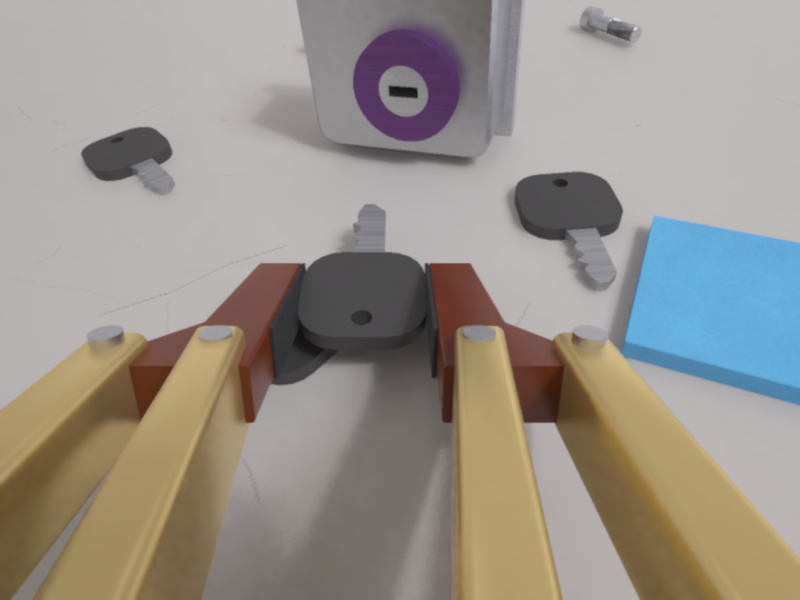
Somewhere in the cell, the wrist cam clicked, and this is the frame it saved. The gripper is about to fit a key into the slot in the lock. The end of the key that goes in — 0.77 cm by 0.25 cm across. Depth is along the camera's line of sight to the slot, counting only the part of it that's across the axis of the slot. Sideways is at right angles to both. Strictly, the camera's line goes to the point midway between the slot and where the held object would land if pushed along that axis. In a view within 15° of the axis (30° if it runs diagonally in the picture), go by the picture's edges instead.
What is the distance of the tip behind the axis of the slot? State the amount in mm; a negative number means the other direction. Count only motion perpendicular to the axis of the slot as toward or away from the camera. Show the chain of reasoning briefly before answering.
Tip at (370, 208), slot at (403, 91)
Gap along the axis ≈ 33.5 mm
Pushed straight in, it lands at (411, 141)
Its miss has a component of 34.2 px away from the viewer
Scale that way ≈ 3.24 px/mm
Offset = 34.2 / 3.24 = 10.6 mm
=> 10.6
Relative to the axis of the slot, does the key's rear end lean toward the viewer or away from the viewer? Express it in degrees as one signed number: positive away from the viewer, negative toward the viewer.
-11
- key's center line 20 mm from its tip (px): (366, 261)
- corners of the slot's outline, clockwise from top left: (388, 85), (417, 87), (418, 98), (389, 96)
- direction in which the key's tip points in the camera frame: [0.00, -0.69, 0.72]
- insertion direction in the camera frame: [0.31, -0.68, 0.66]
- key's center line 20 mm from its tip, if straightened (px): (337, 260)
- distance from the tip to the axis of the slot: 14.1 mm
